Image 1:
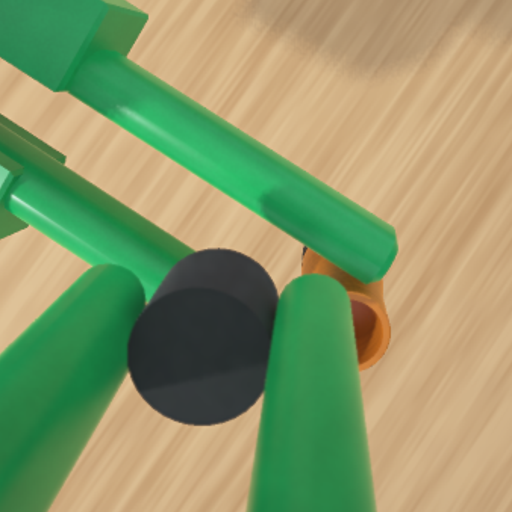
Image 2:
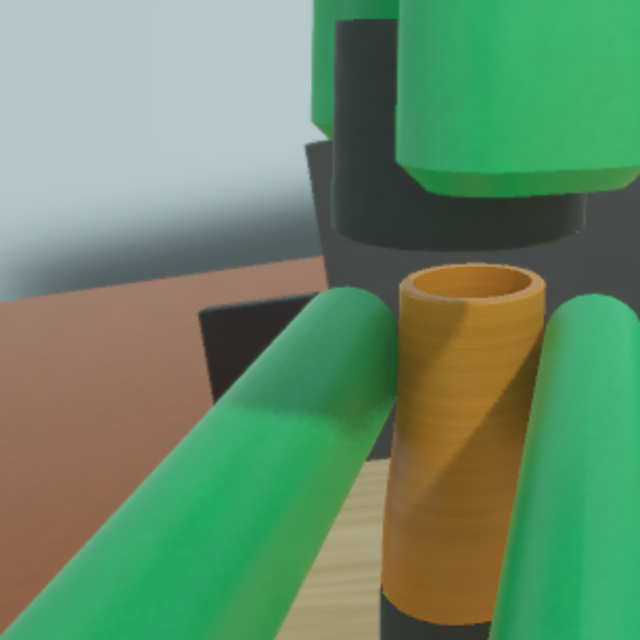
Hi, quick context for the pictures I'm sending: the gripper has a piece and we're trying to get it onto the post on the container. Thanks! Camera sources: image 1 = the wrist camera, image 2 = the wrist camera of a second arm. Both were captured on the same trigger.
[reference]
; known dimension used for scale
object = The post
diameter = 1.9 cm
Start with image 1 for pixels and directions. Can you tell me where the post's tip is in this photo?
(347, 333)

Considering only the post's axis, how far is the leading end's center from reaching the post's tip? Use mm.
13.5 mm

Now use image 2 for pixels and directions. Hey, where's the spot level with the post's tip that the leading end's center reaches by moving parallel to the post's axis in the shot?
(458, 361)

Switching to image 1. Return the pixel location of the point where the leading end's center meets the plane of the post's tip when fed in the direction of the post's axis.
(229, 279)

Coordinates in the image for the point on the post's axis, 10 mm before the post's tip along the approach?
(350, 357)

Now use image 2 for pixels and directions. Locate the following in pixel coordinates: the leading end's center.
(461, 223)

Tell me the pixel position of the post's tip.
(473, 280)

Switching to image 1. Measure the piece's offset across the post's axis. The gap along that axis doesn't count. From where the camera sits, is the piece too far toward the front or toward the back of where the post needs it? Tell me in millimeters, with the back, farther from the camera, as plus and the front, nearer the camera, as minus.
-9.2 mm

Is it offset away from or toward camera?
Toward

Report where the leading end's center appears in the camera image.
(218, 306)

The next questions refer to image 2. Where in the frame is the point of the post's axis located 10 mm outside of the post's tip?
(474, 205)

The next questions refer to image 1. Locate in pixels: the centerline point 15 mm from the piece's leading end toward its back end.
(204, 345)

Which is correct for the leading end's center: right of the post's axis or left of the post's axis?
Left

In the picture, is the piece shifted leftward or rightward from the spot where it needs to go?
It's shifted leftward.
